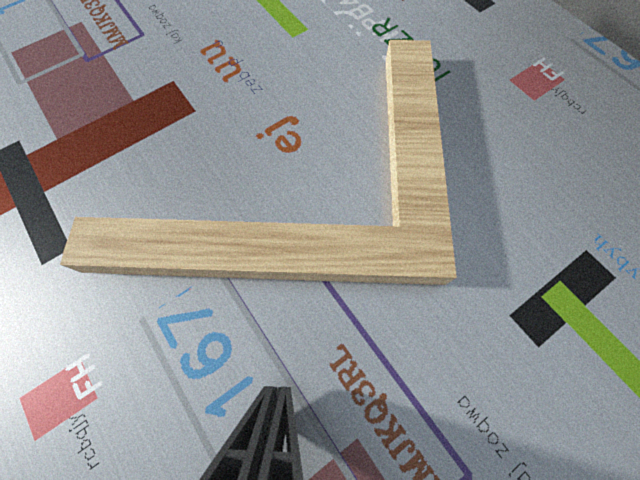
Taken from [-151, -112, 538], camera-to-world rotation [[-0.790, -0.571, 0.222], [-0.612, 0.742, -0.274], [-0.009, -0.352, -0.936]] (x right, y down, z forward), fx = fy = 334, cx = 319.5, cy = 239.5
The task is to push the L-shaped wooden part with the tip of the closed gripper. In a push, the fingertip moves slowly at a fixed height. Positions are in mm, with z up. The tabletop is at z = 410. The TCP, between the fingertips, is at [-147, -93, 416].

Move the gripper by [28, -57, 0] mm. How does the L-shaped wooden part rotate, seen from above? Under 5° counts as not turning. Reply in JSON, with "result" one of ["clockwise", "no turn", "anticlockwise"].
{"result": "no turn"}

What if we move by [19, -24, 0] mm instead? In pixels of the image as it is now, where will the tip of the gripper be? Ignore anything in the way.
[279, 311]

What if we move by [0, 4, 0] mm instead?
[270, 416]

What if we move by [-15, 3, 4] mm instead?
[306, 448]

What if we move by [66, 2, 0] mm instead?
[140, 289]
